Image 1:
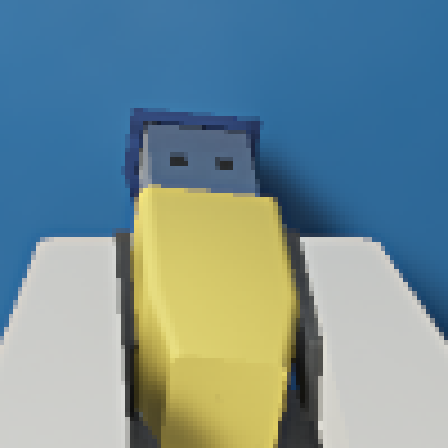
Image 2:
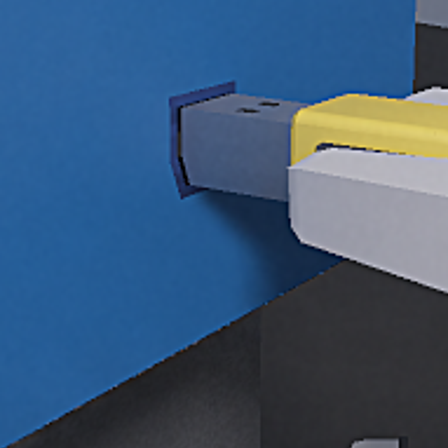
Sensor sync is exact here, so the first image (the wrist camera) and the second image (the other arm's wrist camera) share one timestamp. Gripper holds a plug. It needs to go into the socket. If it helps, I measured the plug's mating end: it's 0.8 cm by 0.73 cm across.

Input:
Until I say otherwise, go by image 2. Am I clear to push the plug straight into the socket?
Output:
Yes. It's lined up and straight, so push it straight in.
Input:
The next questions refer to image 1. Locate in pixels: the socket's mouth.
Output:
(189, 167)
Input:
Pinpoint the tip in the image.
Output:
(190, 167)
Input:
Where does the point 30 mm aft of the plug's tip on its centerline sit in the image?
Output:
(220, 392)
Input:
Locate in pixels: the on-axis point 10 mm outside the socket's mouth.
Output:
(197, 233)
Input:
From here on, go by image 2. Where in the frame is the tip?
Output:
(205, 139)
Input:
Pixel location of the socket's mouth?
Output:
(203, 139)
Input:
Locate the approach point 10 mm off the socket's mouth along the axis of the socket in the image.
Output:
(297, 154)
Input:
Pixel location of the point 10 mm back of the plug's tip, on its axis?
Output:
(299, 153)
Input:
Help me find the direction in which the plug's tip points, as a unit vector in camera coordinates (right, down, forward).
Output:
[-0.90, -0.13, 0.42]
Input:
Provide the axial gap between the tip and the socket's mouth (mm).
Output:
0.2 mm
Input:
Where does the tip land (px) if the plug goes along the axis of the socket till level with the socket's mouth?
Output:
(204, 138)
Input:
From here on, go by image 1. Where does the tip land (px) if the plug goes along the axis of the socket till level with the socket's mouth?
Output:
(190, 166)
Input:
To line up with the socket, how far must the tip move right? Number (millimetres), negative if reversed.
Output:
-0.1
